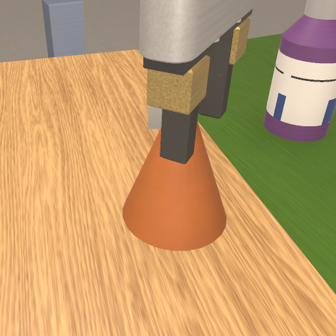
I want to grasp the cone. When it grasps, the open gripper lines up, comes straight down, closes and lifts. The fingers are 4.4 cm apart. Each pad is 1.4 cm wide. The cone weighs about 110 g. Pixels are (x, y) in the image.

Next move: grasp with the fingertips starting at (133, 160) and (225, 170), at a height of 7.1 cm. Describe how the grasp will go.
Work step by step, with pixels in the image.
Way in: clear.
Between the pads: nothing. They close 2.9 cm to the side of it.
Answer: The fingers miss it, and close on air.
